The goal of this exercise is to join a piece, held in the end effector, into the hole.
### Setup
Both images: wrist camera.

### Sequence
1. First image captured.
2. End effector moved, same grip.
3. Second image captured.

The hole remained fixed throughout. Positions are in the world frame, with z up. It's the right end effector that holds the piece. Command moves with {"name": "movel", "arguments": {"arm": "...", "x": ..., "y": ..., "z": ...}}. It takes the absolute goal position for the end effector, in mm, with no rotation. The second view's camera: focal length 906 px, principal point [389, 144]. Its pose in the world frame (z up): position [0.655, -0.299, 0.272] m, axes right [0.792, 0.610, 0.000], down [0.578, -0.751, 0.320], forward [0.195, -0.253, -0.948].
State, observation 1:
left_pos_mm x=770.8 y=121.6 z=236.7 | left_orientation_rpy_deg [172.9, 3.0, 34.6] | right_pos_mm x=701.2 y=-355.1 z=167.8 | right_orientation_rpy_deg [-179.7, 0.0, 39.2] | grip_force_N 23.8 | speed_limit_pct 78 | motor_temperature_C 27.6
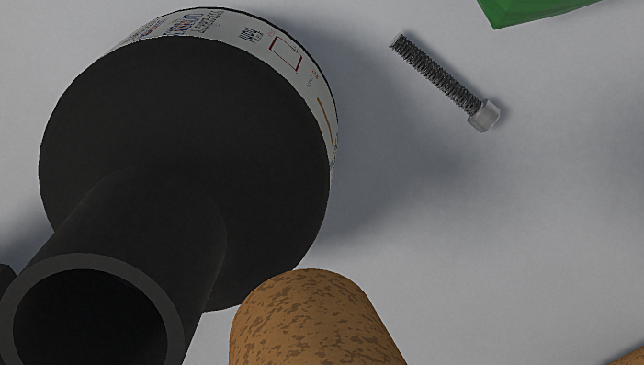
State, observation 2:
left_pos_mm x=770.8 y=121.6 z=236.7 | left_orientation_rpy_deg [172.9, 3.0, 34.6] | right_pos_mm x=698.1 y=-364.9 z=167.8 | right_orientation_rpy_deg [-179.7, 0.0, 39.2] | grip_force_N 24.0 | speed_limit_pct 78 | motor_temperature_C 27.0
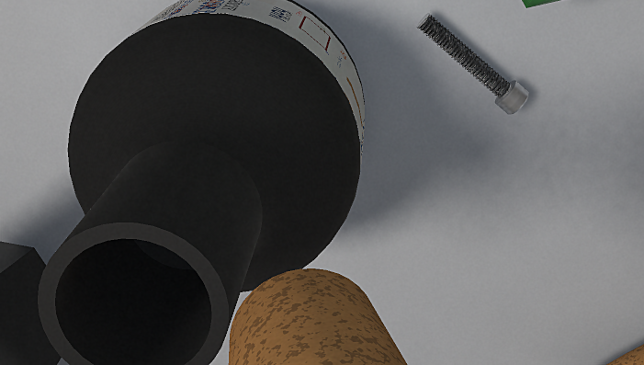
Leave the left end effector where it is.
{"name": "movel", "arguments": {"arm": "left", "x": 770.8, "y": 121.6, "z": 236.7}}
